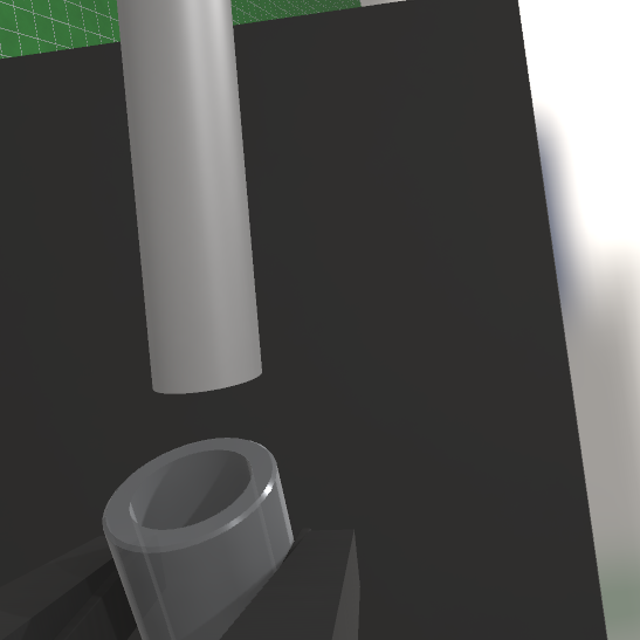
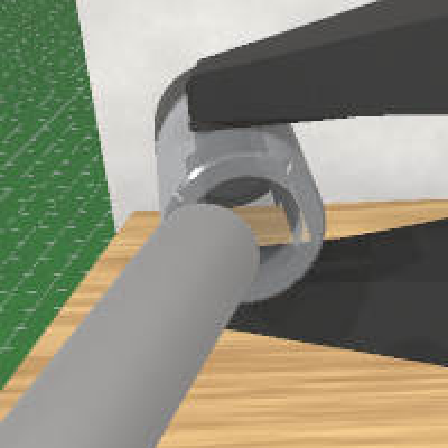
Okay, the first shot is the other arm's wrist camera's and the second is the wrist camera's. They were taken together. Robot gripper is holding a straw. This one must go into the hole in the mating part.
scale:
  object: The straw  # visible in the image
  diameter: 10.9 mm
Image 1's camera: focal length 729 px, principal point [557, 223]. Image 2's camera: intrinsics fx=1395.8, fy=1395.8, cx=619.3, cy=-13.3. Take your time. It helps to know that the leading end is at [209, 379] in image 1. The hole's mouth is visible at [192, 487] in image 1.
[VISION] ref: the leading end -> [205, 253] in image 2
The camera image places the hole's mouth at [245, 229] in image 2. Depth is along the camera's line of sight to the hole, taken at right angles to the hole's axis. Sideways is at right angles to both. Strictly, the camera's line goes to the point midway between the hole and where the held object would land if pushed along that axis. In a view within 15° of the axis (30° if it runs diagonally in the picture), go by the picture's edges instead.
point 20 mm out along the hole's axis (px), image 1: [147, 329]
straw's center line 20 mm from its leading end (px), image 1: [193, 199]
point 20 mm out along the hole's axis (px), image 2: [262, 299]
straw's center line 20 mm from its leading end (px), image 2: [141, 347]
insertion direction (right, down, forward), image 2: [-0.33, -0.18, 0.93]
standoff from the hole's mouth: 1.09 cm
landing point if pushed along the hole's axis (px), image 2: [200, 217]
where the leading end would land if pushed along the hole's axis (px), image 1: [229, 458]

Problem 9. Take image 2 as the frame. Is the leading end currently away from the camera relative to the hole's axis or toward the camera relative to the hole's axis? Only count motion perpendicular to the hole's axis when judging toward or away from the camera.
toward

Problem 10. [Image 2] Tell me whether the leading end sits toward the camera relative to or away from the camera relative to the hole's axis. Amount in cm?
0.25 cm toward

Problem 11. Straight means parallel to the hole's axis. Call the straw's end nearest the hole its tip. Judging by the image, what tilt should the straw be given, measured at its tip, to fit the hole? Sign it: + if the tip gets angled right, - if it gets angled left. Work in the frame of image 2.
-19°

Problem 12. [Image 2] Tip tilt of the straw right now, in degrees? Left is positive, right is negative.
-19°

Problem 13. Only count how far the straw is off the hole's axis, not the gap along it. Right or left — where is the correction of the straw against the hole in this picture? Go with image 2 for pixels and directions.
Right

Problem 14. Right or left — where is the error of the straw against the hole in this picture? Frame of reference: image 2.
Left

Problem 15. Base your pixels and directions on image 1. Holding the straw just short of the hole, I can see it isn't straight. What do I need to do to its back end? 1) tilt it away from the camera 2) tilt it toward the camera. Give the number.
2

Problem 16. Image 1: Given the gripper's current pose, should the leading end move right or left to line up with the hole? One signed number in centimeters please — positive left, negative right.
0.43

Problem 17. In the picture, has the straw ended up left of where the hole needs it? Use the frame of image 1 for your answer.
No
